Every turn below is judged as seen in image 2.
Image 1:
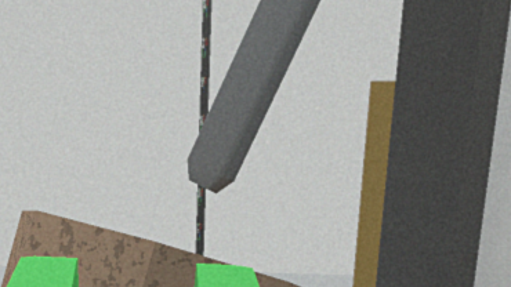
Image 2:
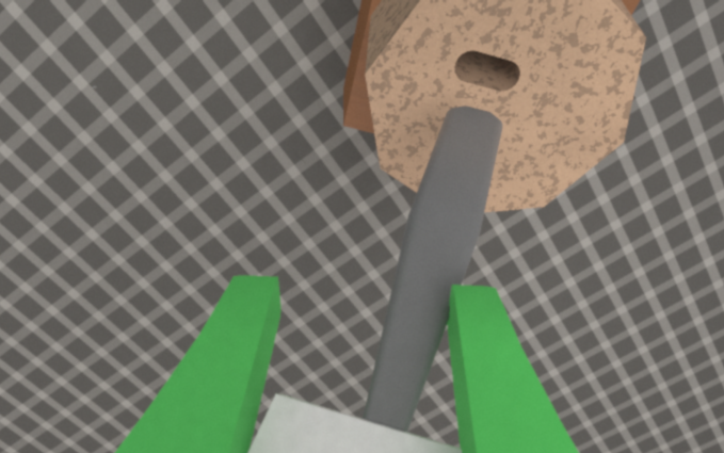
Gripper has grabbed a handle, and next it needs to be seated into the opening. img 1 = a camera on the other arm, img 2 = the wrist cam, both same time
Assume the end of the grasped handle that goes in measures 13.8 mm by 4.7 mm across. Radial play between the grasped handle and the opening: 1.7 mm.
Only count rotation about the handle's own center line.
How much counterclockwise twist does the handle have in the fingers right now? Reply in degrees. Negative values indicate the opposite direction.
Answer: -5.6

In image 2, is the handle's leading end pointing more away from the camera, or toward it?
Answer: away
